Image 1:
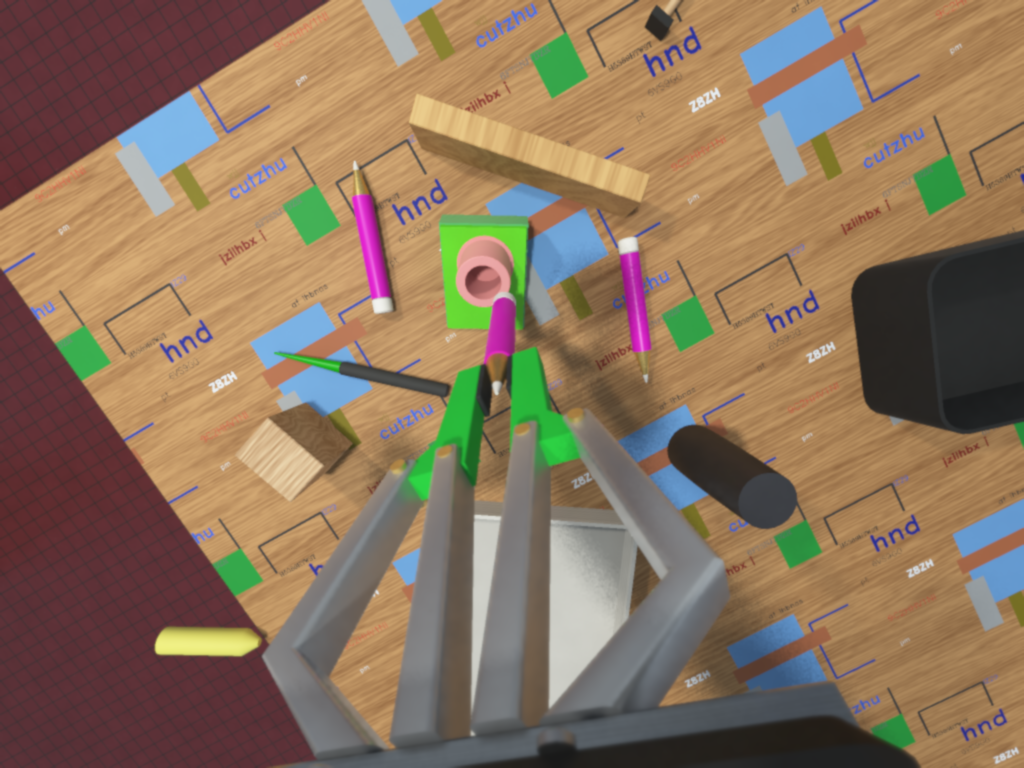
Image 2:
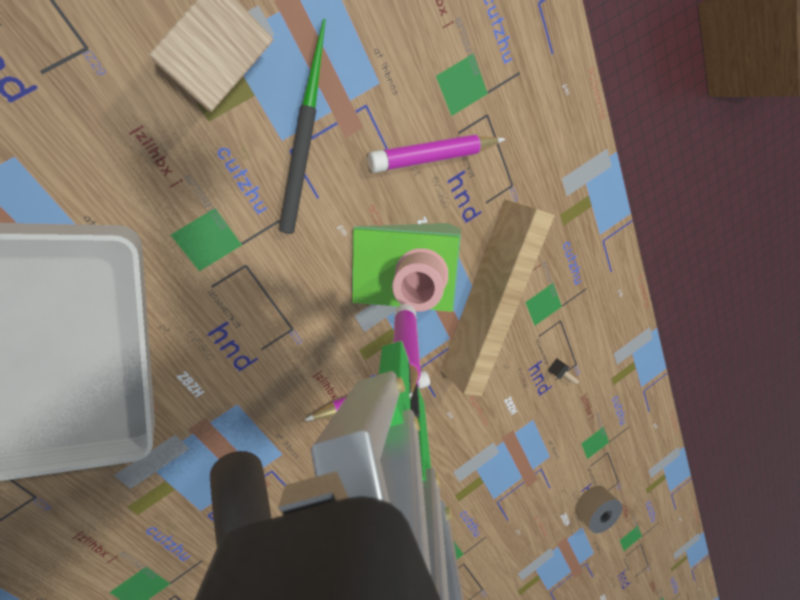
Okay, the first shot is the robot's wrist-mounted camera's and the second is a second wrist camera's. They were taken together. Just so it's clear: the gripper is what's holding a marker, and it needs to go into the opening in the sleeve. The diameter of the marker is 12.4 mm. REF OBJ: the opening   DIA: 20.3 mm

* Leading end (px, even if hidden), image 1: x=504, y=302
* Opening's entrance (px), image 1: x=483, y=282
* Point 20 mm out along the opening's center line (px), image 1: x=481, y=299
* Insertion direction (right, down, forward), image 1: [0.00, -0.60, 0.80]
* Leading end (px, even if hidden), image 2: x=405, y=313
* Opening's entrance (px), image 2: x=417, y=288
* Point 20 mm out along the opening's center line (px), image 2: x=414, y=299
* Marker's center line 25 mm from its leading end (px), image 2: x=405, y=330
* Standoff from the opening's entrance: 12 mm
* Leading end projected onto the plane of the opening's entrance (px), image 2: x=407, y=306
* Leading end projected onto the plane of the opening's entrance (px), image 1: x=504, y=292
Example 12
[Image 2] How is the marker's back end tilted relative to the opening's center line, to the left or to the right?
Right
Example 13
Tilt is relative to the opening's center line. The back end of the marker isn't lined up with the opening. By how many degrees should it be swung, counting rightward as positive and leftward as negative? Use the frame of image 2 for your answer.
-7°
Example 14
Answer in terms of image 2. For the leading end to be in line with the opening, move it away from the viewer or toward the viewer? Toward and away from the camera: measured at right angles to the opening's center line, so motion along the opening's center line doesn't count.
Toward
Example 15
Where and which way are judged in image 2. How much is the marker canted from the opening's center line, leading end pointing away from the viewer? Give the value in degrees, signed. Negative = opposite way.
2
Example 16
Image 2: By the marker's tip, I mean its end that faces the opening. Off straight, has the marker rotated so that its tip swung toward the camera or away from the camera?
Away from the camera
